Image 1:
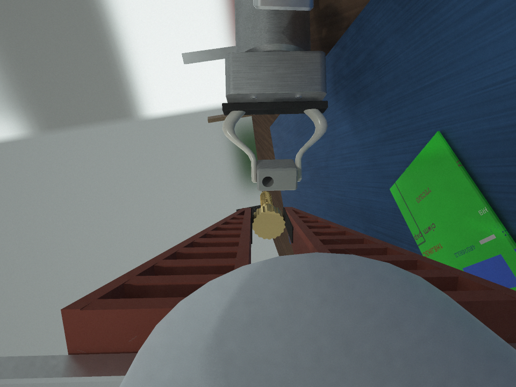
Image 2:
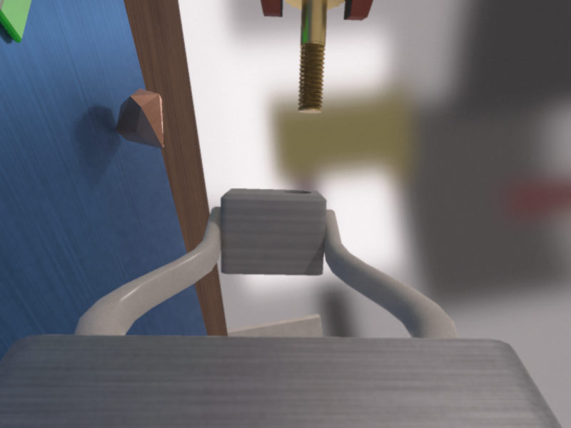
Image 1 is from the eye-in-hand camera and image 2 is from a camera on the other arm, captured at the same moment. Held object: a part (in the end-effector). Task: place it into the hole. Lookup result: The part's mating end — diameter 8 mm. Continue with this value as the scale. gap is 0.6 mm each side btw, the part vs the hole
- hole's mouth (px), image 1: [267, 181]
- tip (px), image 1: [265, 195]
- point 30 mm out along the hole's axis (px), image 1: [270, 198]
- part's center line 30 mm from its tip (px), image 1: [267, 217]
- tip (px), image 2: [310, 111]
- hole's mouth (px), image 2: [297, 192]
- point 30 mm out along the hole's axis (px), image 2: [301, 95]
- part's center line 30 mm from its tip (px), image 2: [314, 7]
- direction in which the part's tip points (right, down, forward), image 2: [-0.03, 0.98, 0.18]
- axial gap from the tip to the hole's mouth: 25.4 mm
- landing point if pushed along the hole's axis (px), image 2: [306, 192]
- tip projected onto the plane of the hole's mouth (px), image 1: [264, 182]
